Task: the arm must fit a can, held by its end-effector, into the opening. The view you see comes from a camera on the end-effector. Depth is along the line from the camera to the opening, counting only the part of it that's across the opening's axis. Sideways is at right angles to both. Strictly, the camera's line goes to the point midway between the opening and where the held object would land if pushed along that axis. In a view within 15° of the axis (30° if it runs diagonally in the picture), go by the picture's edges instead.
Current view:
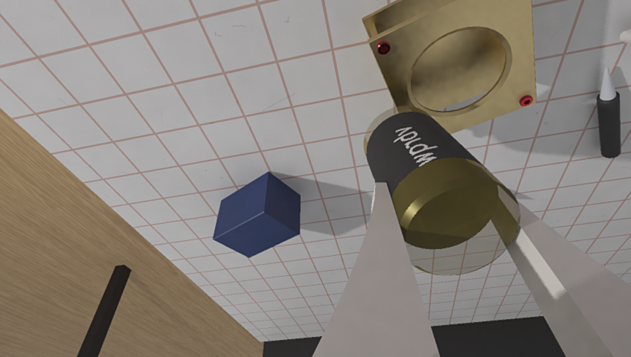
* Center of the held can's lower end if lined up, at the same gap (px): (467, 93)
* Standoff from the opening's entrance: 15 mm
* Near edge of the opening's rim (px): (446, 38)
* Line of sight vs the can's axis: 27°

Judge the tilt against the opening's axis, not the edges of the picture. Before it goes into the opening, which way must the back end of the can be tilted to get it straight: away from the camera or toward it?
The back end must be tilted 17° away from the camera.

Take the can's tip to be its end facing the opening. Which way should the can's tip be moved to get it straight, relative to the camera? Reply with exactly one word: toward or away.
toward
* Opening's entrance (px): (458, 76)
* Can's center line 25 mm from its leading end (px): (412, 161)
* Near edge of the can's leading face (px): (384, 113)

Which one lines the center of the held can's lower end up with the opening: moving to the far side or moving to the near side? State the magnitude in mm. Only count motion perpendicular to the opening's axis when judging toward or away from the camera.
Near side, 12 mm

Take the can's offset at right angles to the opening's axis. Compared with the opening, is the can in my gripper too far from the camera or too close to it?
It's too far from the camera.
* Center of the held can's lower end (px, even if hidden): (399, 141)
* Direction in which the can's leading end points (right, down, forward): [-0.02, -0.46, 0.89]
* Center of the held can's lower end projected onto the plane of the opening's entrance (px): (394, 123)
